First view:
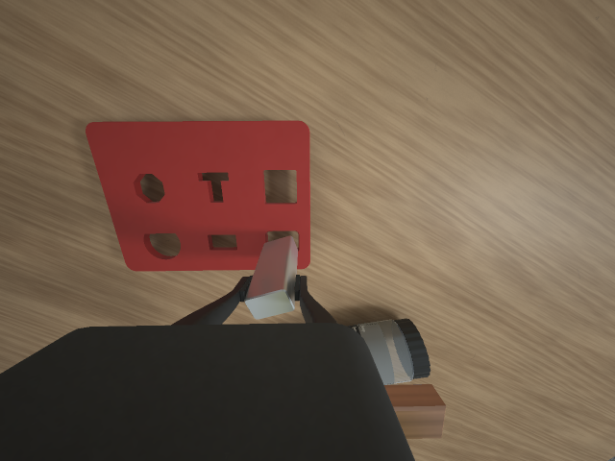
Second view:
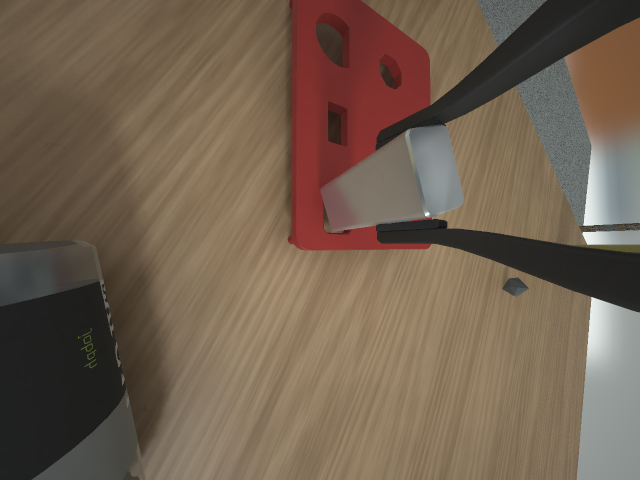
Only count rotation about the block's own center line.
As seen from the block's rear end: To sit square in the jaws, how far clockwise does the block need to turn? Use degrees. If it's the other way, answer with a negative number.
17

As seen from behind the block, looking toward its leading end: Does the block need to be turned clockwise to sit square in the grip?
yes

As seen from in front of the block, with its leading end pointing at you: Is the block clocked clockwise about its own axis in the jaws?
yes

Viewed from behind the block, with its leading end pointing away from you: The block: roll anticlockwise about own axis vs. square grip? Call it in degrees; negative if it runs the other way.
17
